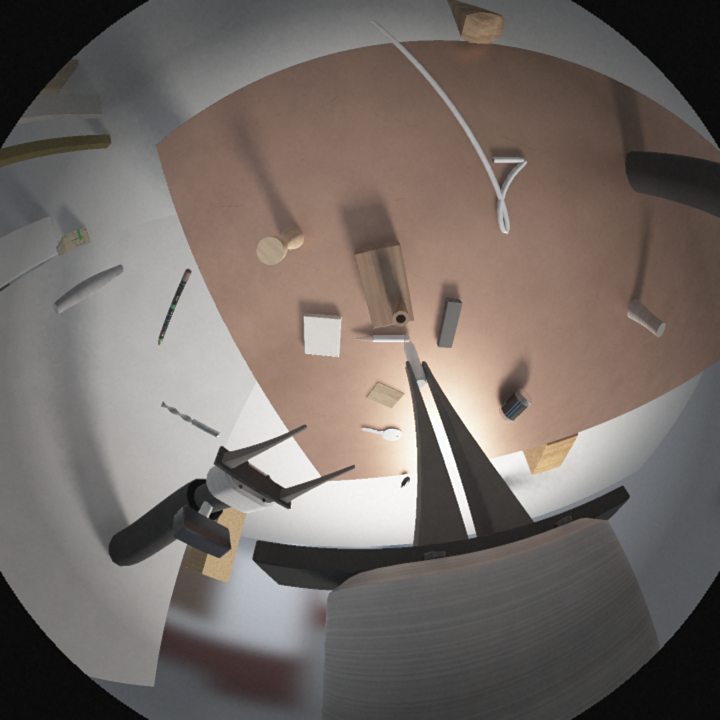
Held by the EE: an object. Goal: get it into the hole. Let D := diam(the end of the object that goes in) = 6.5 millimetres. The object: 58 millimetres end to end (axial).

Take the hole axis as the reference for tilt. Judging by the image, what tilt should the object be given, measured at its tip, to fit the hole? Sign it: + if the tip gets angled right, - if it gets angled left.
3°

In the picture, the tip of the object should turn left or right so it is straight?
right

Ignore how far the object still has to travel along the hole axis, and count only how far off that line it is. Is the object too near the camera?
Yes

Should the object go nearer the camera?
No
